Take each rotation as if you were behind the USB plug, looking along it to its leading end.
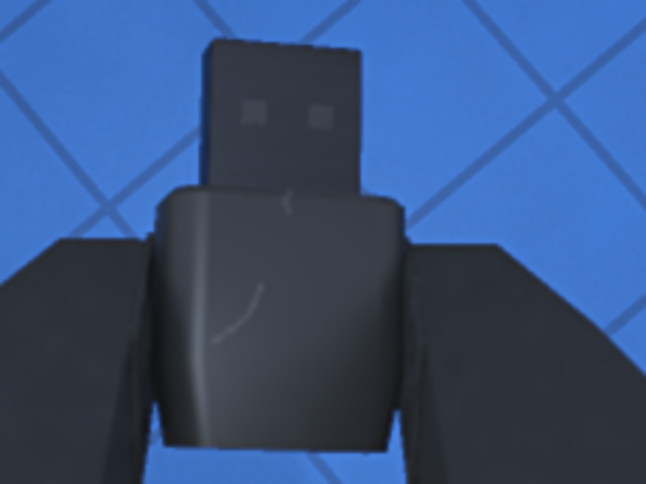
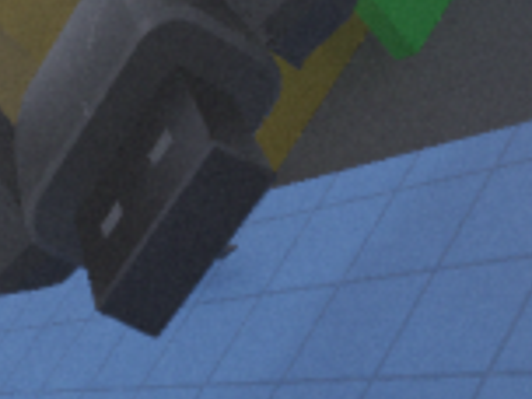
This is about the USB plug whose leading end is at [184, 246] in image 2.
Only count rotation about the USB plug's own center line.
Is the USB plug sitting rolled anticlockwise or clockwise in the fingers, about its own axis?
clockwise
